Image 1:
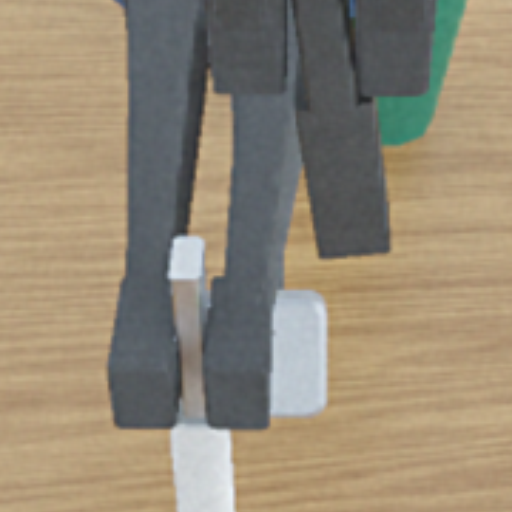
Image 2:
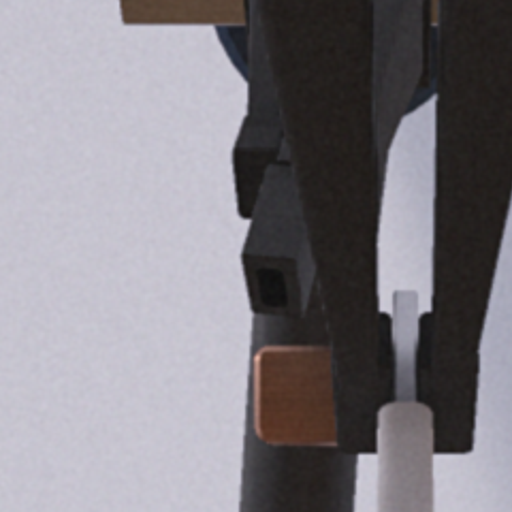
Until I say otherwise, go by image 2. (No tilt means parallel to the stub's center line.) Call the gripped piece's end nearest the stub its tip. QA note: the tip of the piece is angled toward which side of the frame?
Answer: Left

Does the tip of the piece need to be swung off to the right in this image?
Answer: Yes.

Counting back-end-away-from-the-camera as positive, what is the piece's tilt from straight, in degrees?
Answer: -7 degrees

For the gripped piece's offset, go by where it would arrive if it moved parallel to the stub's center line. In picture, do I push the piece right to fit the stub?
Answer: Yes

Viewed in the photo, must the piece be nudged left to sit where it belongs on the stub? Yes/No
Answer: No
